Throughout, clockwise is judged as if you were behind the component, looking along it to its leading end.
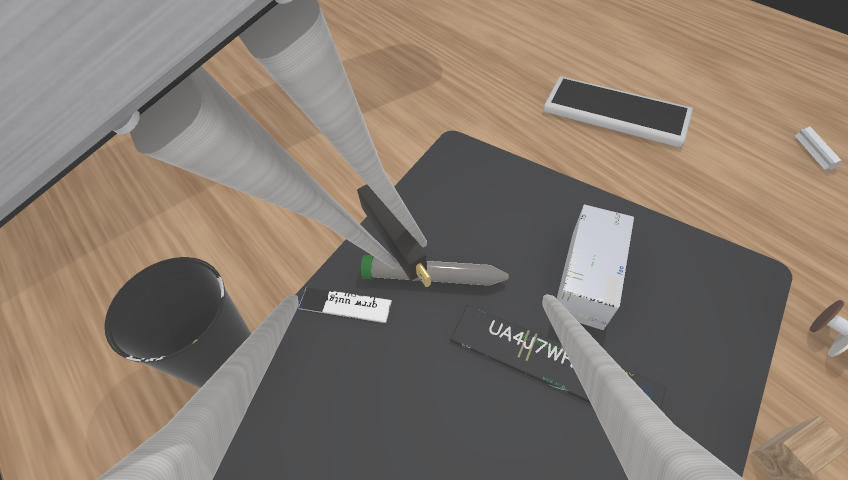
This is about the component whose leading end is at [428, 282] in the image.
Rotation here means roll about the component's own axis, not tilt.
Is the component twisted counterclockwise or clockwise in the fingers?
Counterclockwise

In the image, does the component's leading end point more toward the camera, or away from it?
Toward
